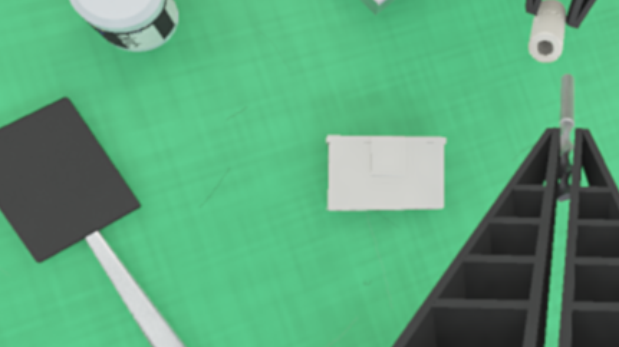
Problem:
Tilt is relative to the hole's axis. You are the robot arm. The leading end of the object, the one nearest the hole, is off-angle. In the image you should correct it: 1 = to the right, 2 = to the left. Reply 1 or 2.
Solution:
1

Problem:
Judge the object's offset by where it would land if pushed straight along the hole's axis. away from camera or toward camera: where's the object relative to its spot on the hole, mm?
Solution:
away from camera, 8.2 mm

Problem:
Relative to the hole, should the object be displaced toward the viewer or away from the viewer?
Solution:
Toward the viewer

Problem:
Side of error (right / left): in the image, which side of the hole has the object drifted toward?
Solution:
Right
